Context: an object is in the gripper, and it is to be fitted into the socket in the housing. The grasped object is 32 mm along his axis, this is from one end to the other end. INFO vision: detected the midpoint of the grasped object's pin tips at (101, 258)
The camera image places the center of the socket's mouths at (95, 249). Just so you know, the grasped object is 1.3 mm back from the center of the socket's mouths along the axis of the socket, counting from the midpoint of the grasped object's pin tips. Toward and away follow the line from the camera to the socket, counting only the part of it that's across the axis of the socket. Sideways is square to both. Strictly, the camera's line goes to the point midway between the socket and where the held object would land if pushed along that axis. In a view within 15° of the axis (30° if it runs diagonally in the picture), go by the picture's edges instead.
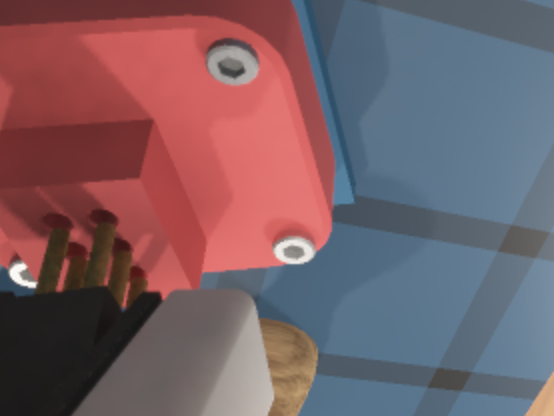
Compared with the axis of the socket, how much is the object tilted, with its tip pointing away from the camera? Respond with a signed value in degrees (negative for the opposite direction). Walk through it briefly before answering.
If it were straight, the object would be seen about 51° from end-on
It's seen about 51° from end-on
Its rear end leans 51 - 51 = 0°
So: 0
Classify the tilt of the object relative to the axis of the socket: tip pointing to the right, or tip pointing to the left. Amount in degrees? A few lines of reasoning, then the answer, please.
Tip at (101, 258)
10 mm back along its center line: (86, 325)
If it were straight, that would be at (84, 324)
The difference has a component of 2.1 px to the right
At about 9.91 px/mm, that's 2.1 / 9.91 = 0.2 mm
Its rear end leans asin(0.2 / 10) = 1° that way, so its tip points to the left
So: 1 degree left
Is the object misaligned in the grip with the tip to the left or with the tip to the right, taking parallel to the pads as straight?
left
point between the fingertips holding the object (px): (98, 350)
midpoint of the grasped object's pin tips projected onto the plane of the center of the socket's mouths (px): (103, 250)
